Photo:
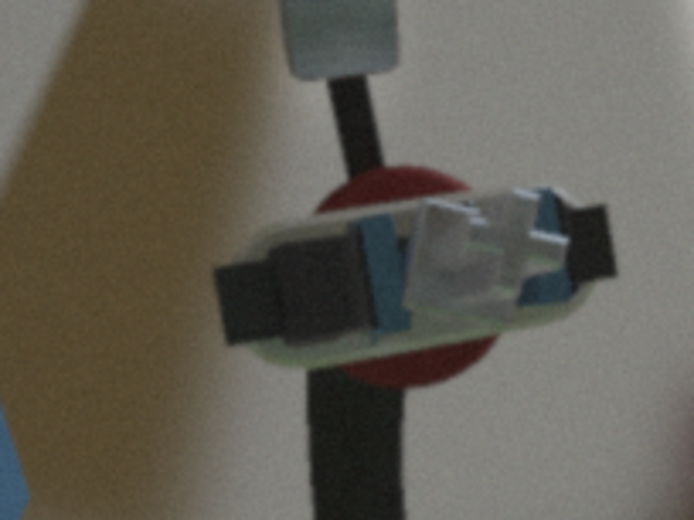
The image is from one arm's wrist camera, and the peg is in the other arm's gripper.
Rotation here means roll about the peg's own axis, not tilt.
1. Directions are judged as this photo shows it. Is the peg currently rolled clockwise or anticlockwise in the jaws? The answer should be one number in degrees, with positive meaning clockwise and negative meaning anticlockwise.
22

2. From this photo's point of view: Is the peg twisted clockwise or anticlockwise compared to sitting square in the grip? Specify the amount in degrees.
22° clockwise

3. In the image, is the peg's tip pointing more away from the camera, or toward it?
Toward
